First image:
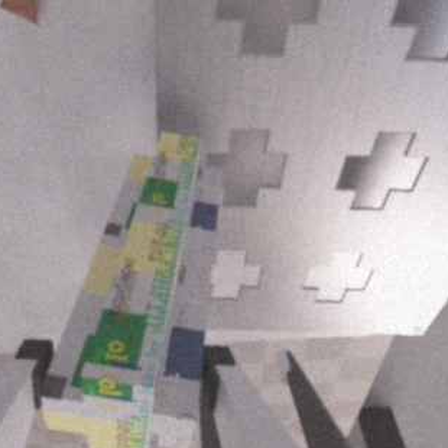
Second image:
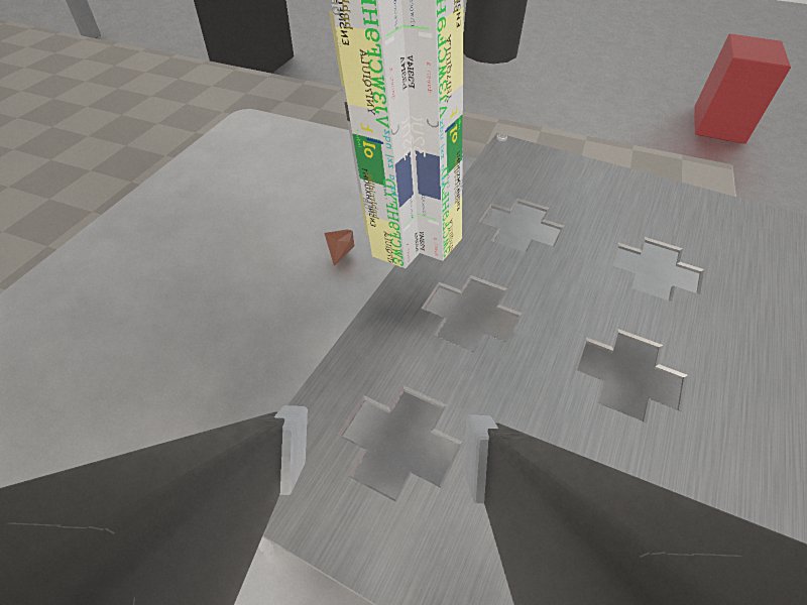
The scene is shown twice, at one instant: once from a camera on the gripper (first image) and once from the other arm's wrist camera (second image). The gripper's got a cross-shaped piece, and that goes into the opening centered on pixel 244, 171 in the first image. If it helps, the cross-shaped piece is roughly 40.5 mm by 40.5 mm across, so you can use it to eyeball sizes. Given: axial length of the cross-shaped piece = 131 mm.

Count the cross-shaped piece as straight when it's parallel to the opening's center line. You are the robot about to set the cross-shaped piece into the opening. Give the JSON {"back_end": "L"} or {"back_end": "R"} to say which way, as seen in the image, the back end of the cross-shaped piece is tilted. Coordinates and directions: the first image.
{"back_end": "L"}

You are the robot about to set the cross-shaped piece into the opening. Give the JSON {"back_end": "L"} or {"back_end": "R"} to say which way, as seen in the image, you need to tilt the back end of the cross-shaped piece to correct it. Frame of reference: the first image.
{"back_end": "R"}

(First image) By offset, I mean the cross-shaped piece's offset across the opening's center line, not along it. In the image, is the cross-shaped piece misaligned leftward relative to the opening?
Yes

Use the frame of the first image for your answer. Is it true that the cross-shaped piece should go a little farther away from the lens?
Yes

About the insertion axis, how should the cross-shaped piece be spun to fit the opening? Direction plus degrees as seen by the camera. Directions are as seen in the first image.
CCW 5°
